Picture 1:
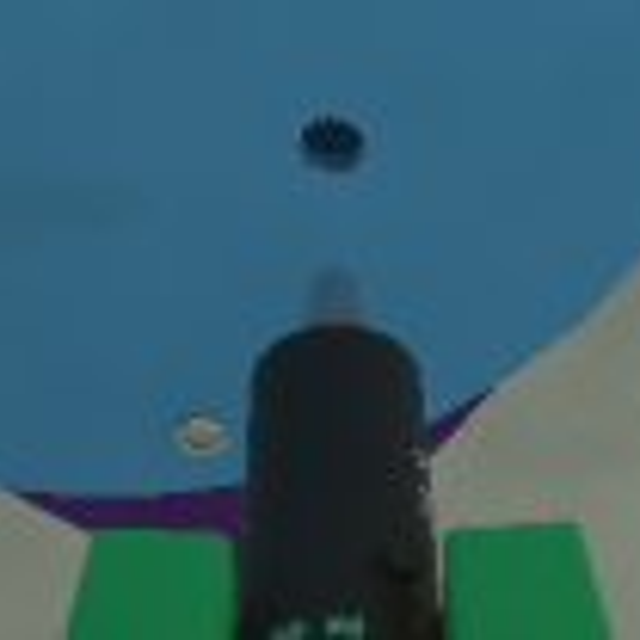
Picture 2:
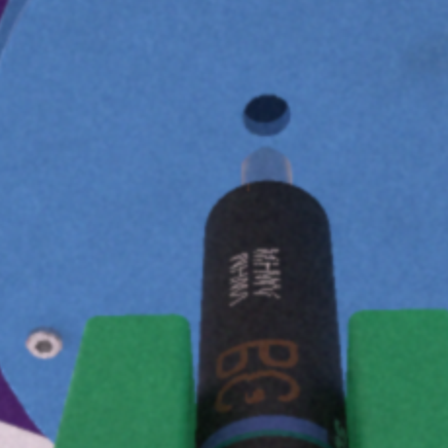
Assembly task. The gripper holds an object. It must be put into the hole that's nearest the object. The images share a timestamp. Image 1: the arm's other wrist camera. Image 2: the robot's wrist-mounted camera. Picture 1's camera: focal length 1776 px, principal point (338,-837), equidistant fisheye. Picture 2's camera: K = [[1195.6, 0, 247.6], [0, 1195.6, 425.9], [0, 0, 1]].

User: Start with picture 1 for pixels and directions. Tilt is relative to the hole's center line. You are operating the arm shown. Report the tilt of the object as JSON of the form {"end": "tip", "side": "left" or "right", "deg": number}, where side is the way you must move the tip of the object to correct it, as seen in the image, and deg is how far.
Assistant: {"end": "tip", "side": "right", "deg": 4}
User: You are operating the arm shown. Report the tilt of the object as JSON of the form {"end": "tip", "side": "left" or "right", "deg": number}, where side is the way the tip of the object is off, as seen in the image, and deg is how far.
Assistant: {"end": "tip", "side": "left", "deg": 4}
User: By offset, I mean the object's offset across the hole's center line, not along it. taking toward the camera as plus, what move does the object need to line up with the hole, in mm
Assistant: +4.1 mm
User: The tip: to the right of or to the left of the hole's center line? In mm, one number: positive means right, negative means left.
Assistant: 1.6
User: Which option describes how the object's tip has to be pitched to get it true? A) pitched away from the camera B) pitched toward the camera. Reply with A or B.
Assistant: A
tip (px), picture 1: (335,279)
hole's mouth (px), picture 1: (330,146)
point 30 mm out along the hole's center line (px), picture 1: (305,344)
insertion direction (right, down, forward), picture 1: [0.06, 0.03, 1.00]
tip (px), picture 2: (265,157)
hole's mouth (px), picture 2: (266,116)
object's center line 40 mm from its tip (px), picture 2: (270,417)
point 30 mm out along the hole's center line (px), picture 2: (288,278)
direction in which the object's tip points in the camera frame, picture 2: [0.00, -0.70, 0.72]
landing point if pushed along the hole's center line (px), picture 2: (256,84)
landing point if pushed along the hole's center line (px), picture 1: (345,187)
